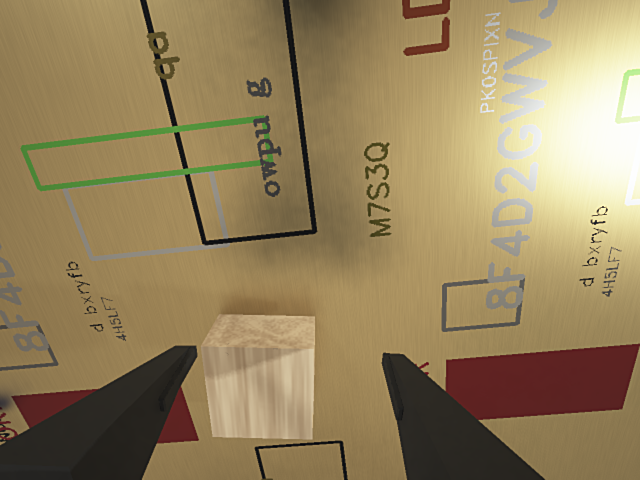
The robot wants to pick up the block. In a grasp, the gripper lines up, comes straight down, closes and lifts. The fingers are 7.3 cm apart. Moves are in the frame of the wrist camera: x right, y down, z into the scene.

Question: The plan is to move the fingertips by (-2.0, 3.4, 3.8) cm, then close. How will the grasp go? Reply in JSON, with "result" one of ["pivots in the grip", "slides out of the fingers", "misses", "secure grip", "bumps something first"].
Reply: {"result": "secure grip"}
